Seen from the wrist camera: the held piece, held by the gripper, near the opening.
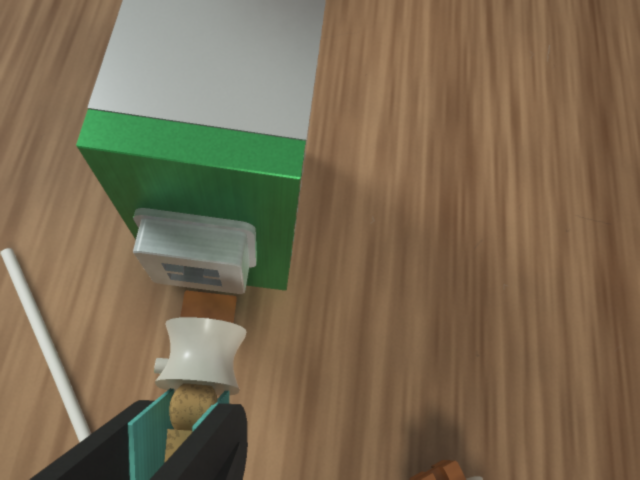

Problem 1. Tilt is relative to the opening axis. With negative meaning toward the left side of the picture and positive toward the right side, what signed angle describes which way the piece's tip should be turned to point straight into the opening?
+2°
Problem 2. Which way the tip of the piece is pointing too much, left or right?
It points too much to the left.
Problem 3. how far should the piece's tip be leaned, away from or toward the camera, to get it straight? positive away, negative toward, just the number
-3°
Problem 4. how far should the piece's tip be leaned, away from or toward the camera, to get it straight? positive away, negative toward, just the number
-3°
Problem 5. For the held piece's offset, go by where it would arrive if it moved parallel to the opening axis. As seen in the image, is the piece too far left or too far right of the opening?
Too far right
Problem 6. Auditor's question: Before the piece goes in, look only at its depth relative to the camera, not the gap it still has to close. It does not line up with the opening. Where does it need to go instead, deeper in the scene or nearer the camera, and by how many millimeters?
Deeper in the scene, 4.0 mm
